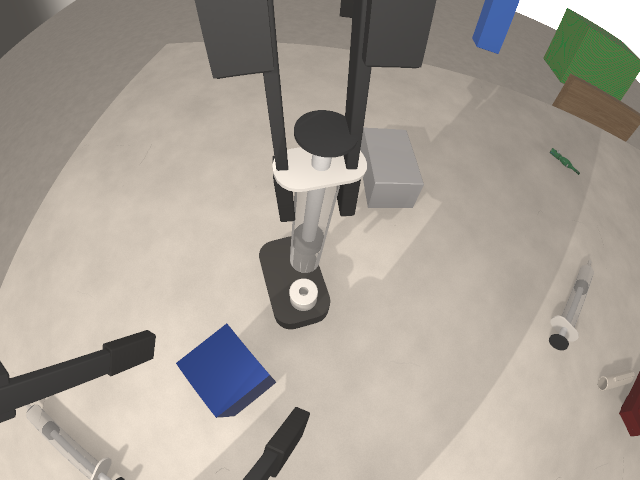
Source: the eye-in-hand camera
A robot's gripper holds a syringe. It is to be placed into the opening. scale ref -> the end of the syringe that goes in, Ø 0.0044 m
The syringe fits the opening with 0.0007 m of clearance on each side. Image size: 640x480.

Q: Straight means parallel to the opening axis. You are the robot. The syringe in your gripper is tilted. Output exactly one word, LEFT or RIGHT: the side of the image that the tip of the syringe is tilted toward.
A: LEFT

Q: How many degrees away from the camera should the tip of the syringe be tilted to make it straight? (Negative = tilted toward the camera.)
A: -2°

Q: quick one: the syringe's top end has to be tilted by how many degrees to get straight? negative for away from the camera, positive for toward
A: -2°

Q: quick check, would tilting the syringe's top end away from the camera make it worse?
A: no

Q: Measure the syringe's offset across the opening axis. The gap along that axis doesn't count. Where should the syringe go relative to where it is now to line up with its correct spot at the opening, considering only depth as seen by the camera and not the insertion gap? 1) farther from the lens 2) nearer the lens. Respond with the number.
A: 2

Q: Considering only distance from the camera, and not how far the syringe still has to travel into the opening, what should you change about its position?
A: Move it closer to the camera
